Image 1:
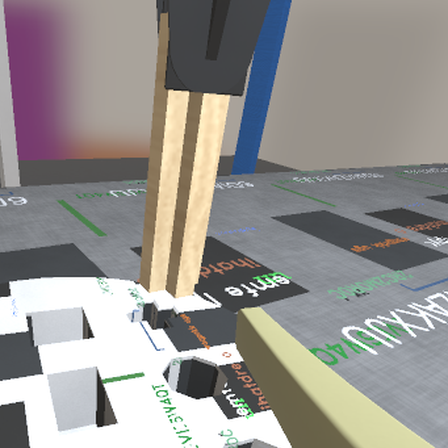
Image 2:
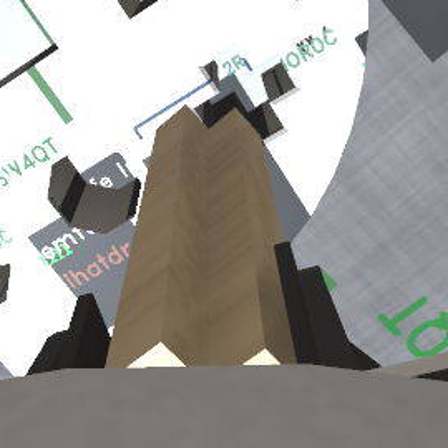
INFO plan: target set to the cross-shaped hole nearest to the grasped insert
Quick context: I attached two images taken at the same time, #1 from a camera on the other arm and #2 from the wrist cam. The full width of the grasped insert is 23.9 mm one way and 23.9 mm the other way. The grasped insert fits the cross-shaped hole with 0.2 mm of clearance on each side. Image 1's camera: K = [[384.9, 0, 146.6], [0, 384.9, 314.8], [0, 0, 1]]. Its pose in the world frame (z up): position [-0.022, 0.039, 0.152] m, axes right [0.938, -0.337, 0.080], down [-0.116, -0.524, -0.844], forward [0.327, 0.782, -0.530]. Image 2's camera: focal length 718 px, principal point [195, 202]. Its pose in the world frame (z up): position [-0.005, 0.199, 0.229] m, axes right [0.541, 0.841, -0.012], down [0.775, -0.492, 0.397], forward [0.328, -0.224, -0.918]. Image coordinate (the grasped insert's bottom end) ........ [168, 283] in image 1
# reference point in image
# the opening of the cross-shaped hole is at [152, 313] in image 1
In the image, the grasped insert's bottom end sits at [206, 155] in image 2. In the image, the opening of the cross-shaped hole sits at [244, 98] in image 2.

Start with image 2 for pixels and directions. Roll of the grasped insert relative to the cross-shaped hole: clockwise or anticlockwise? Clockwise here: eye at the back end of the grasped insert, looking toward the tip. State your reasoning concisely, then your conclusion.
Across its tip, its midline runs from [167, 187] to [248, 121]
Matched to the cross-shaped hole, that would run from [162, 181] to [252, 127]
So it's rolled about 9° anticlockwise
Answer: anticlockwise
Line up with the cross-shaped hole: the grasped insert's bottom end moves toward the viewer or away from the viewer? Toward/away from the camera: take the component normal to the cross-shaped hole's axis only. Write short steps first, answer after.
Image 2: tip at [206, 155], cross-shaped hole at [244, 98]
Image 1: tip at [168, 283], cross-shaped hole at [152, 313]
Let g be the gap along the axis, d the offset away from image 2's camera, and s the offset to the right in image 2
s ≈ -10.1 mm
In image 2 it looks 10.6 mm out along the axis: 0.27 g + 0.96 d + 0.1 s = 10.6
In image 1 it looks 13.3 mm out along the axis: 0.85 g - 0.03 d + 0.52 s = 13.3
Solving: g = 22.0 mm, d = 5.9 mm
Answer: toward
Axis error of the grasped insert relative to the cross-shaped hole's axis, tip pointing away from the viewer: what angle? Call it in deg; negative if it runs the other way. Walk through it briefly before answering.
If it were straight, the grasped insert would be seen about 20° from end-on
It's seen about 20° from end-on
Its back end leans 20 - 20 = 0°
Answer: 0
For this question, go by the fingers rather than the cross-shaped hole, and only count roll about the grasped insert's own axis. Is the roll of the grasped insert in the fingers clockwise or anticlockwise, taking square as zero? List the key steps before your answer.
Across its tip, its midline runs from [167, 187] to [248, 121]
Square in the fingers, that would run from [156, 169] to [258, 140]
So it's rolled about 25° anticlockwise
Answer: anticlockwise
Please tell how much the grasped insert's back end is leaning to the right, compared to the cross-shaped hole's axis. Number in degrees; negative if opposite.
0
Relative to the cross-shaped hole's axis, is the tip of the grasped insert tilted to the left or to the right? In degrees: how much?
0 degrees
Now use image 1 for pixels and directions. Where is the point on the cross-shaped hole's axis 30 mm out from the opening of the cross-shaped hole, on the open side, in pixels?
[158, 255]
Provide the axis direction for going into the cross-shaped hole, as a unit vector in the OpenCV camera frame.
[-0.08, 0.84, 0.53]
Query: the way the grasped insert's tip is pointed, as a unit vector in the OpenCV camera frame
[-0.08, 0.84, 0.53]
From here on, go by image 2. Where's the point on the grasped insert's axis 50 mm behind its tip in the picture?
[206, 261]
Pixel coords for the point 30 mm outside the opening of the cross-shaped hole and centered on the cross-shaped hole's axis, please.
[252, 136]
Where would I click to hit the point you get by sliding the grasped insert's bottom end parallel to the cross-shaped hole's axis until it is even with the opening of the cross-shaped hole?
[206, 125]
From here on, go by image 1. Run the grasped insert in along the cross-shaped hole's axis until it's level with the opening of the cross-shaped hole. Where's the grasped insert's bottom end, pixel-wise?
[163, 326]
